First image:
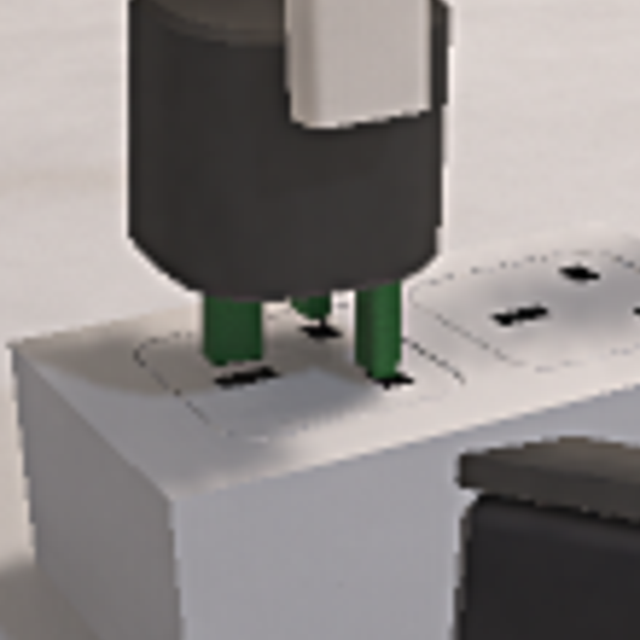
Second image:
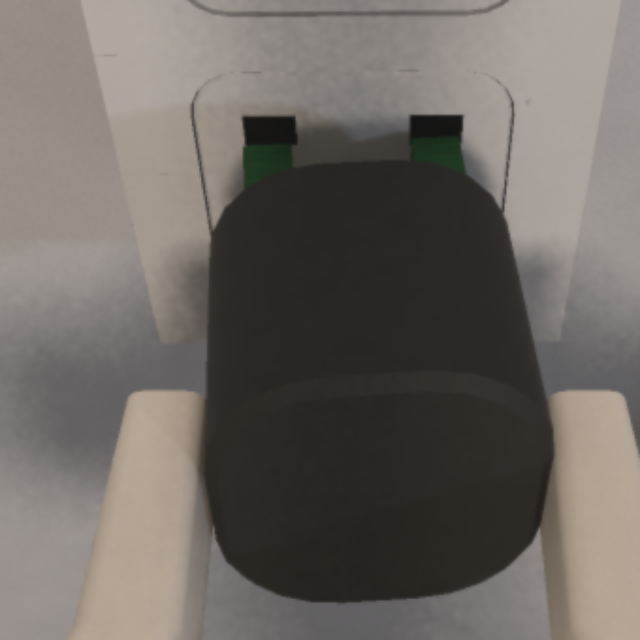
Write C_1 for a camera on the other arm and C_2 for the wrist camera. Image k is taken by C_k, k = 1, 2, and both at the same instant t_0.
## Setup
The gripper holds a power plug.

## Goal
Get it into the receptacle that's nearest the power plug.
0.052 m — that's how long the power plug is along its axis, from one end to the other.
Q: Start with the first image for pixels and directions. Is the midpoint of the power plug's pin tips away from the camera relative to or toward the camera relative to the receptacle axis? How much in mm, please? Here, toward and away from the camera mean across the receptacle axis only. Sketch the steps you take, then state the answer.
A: The first image: tip at x=281, y=351, receptacle at x=294, y=367
The second image: tip at x=352, y=208, receptacle at x=354, y=186
Let g be the gap along the axis, d the offset away from the first image's camera, and s the offset to the right in the first image
s ≈ -1.6 mm
In the first image it looks 2.3 mm out along the axis: 0.93 g + 0.37 d = 2.3
In the second image it looks -0.2 mm across the axis (right is positive): -0.93 d + 0.37 s = -0.2
Solving: g = 2.6 mm, d = -0.4 mm
So: Toward, 0.4 mm
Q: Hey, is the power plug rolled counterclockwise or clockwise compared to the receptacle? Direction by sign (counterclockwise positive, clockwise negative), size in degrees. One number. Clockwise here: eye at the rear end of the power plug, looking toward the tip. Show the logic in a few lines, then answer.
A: Across its tip, its midline runs from x=206, y=363 to x=354, y=339
Matched to the receptacle, that would run from x=206, y=363 to x=354, y=338
So it's rolled about 0°
So: 0
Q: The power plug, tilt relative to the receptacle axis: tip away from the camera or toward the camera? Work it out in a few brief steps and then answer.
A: If it were straight, the power plug would be seen about 69° from end-on
It's seen about 66° from end-on
Its rear end leans 69 - 66 = 3° toward the camera, so its tip points away from the camera
So: Away
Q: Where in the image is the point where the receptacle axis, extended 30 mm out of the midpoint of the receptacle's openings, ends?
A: x=281, y=164
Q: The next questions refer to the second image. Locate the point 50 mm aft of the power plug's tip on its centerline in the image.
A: x=379, y=493
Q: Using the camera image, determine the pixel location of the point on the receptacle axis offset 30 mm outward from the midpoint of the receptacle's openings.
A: x=352, y=347
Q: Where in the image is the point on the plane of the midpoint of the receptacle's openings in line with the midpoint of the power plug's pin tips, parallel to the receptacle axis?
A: x=353, y=195
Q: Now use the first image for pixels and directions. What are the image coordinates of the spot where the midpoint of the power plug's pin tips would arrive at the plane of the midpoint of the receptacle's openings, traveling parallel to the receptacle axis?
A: x=282, y=368
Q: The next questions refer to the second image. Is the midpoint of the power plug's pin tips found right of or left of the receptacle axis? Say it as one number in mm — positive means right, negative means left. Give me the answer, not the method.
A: -0.2
